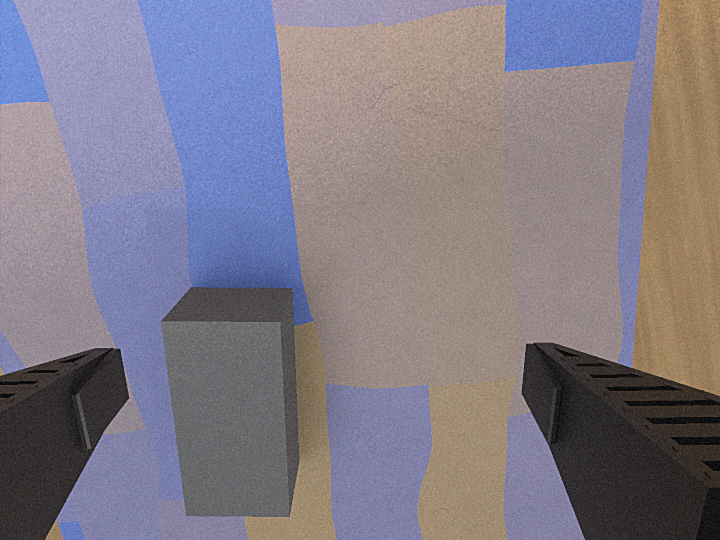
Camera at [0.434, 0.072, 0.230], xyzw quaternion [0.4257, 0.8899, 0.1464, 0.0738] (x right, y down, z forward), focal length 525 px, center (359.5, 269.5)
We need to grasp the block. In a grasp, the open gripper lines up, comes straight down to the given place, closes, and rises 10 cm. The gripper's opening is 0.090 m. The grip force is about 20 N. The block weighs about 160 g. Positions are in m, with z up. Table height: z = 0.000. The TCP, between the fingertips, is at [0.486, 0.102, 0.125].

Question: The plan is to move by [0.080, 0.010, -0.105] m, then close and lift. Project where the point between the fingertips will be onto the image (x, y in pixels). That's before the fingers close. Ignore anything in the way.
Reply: [251, 386]

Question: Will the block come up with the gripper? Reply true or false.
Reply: true

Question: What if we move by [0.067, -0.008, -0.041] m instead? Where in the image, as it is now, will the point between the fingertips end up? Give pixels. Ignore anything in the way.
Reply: [190, 432]

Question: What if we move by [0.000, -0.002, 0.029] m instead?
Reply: [302, 450]

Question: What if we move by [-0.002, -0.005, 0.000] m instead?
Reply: [311, 350]

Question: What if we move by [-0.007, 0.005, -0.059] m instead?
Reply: [361, 274]
